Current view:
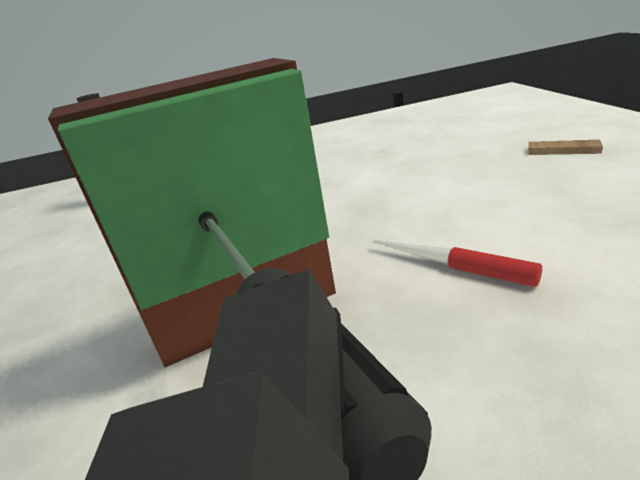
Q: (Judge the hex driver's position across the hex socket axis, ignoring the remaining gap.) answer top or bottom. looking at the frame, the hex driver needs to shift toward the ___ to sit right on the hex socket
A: bottom
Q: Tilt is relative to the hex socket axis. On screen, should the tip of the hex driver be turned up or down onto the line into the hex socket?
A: up
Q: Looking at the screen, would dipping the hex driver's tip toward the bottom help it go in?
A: No
